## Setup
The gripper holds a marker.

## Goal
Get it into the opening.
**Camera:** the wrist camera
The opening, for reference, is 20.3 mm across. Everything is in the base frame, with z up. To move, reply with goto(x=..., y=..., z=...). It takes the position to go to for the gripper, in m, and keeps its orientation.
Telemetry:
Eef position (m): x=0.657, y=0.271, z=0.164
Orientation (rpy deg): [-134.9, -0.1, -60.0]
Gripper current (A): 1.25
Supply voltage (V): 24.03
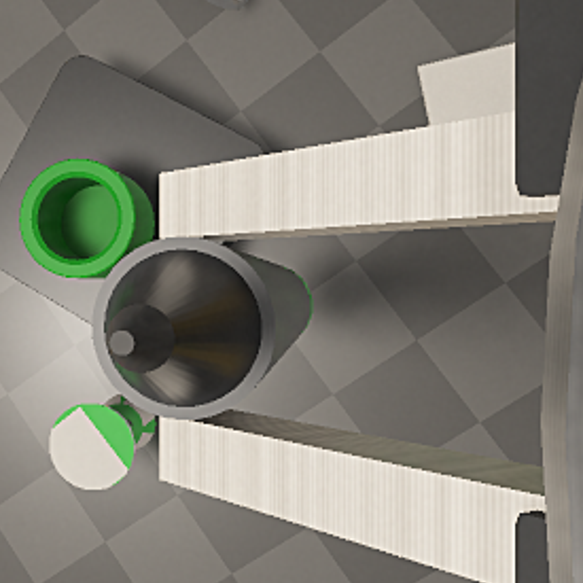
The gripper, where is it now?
x=0.657, y=0.271, z=0.164

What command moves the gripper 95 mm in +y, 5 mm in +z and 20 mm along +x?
goto(x=0.677, y=0.366, z=0.169)
